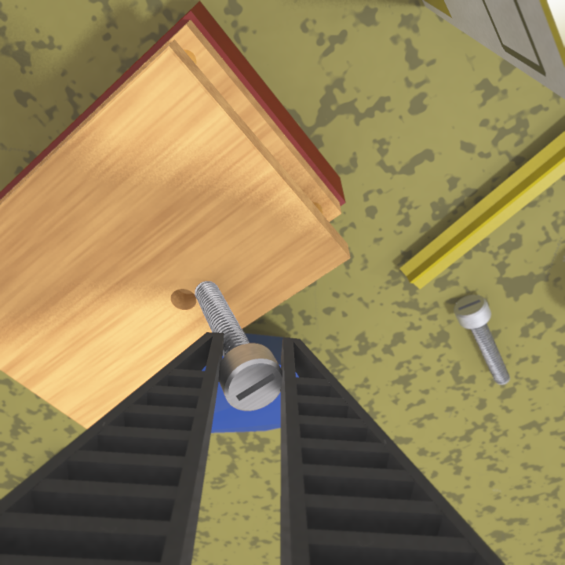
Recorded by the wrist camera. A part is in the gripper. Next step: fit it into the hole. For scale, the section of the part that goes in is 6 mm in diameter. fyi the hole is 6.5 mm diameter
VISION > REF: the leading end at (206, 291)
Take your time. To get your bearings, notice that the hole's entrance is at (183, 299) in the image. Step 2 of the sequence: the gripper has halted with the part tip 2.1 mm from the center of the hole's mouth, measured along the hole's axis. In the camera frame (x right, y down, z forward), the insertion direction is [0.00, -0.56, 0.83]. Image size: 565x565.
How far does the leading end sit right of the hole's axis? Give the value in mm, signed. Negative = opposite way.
+5.0
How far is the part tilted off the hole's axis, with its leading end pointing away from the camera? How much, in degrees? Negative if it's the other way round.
+12
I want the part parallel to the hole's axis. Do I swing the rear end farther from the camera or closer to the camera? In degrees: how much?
Farther, 12 degrees
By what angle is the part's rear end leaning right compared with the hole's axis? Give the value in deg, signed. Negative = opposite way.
+17
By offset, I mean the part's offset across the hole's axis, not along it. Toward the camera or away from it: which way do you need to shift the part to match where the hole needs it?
Away
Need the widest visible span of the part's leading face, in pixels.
24 px
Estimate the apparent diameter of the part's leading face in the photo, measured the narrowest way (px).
21 px
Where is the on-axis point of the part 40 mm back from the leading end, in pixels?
(255, 386)
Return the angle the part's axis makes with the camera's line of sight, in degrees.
29 degrees
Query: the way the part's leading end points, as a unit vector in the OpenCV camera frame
[-0.34, -0.42, 0.84]
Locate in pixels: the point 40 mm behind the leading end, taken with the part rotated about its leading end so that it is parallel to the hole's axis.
(182, 415)
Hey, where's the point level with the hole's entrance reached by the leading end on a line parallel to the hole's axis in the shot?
(207, 286)
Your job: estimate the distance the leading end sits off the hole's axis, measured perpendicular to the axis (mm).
7.4 mm
